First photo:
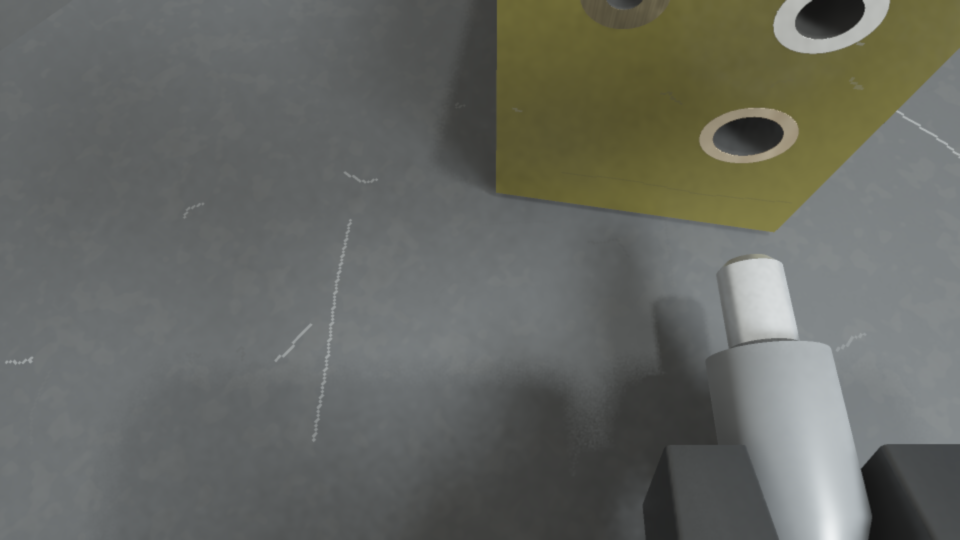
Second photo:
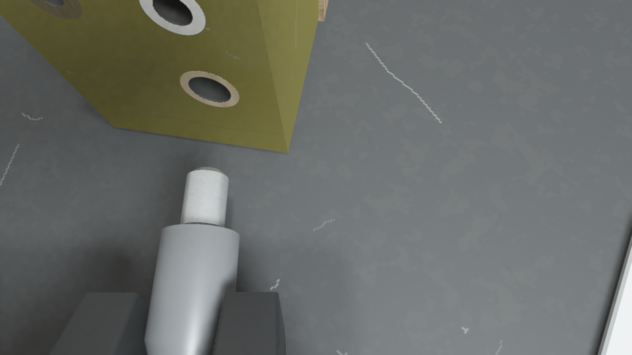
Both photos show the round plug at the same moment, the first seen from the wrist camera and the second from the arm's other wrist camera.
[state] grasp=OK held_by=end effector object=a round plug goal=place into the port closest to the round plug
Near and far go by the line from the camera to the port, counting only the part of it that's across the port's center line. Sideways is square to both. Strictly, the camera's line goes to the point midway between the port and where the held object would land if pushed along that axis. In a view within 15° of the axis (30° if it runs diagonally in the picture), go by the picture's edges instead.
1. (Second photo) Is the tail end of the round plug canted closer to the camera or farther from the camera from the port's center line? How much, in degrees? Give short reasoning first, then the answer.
If it were straight, the round plug would be seen about 71° from end-on
It's seen about 67° from end-on
Its tail end leans 71 - 67 = 4° closer to the camera, so its tip points farther from the camera
Answer: 4 degrees closer

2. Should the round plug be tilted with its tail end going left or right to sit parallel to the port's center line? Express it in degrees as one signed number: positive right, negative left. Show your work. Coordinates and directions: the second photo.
Tip at [208, 172]
30 mm back along its center line: [191, 316]
If it were straight, that would be at [165, 314]
The difference has a component of 25.6 px right
At about 5.39 px/mm, that's 25.6 / 5.39 = 4.7 mm
Its tail end leans asin(4.7 / 30) = 9° that way, so its tip points left
Answer: -9

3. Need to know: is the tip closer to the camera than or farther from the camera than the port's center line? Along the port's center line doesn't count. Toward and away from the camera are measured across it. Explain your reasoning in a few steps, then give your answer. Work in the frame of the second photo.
The second photo: tip at [208, 172], port at [209, 90]
The first photo: tip at [747, 262], port at [747, 137]
Let g be the gap along the axis, d the offset away from the second photo's camera, and s the offset to the right in the second photo
s ≈ 5.1 mm
In the second photo it looks 17.1 mm out along the axis: 0.86 g + 0.5 d - 0.02 s = 17.1
In the first photo it looks 0.0 mm across the axis (right is positive): -0.71 d + 0.71 s = 0.0
Solving: g = 17.0 mm, d = 5.1 mm
Answer: farther
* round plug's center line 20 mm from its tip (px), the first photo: [774, 401]
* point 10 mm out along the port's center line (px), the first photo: [747, 196]
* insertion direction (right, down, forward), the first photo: [0.17, -0.91, 0.37]
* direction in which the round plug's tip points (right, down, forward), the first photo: [0.00, -0.92, 0.39]
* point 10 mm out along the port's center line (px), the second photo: [196, 128]
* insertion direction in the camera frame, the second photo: [0.17, -0.91, 0.37]
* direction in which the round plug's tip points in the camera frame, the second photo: [0.00, -0.92, 0.39]
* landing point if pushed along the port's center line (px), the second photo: [228, 108]
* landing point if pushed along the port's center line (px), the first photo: [747, 165]
